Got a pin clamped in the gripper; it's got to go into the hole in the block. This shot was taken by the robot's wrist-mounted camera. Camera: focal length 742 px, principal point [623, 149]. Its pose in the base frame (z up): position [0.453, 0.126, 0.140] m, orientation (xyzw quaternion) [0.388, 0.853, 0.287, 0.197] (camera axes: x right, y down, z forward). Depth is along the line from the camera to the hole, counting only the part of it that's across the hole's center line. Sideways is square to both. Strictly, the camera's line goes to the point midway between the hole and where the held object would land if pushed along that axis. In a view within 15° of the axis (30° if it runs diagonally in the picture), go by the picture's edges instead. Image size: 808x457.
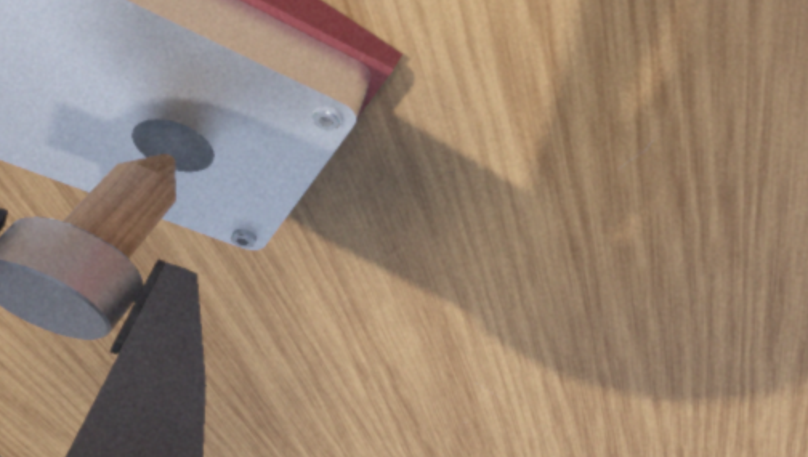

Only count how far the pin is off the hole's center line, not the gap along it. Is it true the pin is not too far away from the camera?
No

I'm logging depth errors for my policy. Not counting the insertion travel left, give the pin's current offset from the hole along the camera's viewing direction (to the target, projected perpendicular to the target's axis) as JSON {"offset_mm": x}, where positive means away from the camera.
{"offset_mm": 4.2}

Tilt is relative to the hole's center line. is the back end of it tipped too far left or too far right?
left

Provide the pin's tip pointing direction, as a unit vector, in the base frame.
[-0.10, 0.01, -0.99]

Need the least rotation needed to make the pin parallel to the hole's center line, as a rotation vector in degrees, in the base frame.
[-9, -6, 1]

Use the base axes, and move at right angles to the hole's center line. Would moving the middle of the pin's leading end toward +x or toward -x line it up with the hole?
-x

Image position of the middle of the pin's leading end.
[168, 158]

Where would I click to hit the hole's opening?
[173, 146]

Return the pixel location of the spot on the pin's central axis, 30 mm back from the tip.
[75, 263]

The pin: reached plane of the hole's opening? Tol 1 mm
yes

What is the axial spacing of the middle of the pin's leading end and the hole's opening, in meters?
0.0004 m

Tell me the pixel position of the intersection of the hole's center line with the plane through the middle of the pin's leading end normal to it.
[172, 147]

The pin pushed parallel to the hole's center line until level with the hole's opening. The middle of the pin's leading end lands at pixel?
[169, 157]

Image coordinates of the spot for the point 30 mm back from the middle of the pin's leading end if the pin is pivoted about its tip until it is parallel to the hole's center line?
[105, 267]
